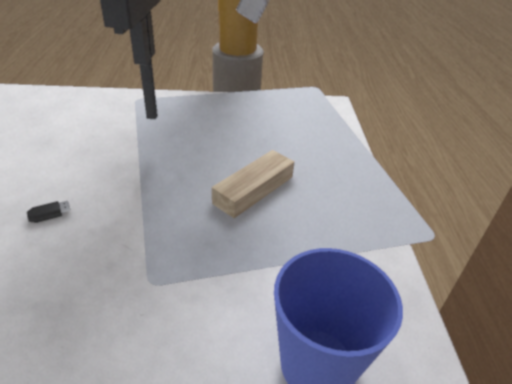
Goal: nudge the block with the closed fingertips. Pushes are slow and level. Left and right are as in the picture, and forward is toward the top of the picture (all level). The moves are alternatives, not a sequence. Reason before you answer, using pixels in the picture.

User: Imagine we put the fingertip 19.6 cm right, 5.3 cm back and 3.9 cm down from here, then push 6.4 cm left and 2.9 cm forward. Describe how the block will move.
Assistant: Center of mass: (254, 181)
Path: (319, 178) to (263, 161)
Looking along the push, its line passes 4.4 cm right of the center of mass.
Pushing on the right turns it counterclockwise.
Answer: It slides, and turns counterclockwise by about 30° (seen from above).

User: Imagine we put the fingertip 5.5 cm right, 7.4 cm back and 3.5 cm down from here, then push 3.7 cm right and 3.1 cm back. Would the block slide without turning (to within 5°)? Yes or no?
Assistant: Center of mass: (254, 181)
Path: (193, 182) to (226, 202)
Looking along the push, its line passes 4.7 cm right of the center of mass.
Pushing on the right turns it counterclockwise.
Answer: No

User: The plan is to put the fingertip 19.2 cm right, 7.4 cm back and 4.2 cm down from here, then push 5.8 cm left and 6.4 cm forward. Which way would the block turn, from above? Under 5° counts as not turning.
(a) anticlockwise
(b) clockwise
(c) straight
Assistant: Center of mass: (254, 181)
Path: (317, 192) to (264, 156)
Looking along the push, its line passes 4.9 cm right of the center of mass.
Pushing on the right turns it counterclockwise.
Answer: a

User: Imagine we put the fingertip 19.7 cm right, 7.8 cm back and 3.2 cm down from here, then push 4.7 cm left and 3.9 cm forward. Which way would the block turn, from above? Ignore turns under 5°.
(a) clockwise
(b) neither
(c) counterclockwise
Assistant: Center of mass: (254, 181)
Path: (324, 188) to (279, 165)
Looking along the push, its line passes 4.0 cm right of the center of mass.
Pushing on the right turns it counterclockwise.
Answer: c

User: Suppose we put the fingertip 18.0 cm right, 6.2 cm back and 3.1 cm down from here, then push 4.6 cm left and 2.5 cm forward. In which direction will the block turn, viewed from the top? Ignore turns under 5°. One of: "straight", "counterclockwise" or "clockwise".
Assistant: Center of mass: (254, 181)
Path: (307, 177) to (265, 162)
Looking along the push, its line passes 3.4 cm right of the center of mass.
Pushing on the right turns it counterclockwise.
Answer: counterclockwise

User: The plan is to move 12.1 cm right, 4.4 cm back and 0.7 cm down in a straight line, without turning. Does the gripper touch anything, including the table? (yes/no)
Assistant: Path of the gripper's tip: (152, 117) to (256, 148)
Height above the table: 4.6 cm to 3.9 cm
Nothing is in the way.
Answer: no
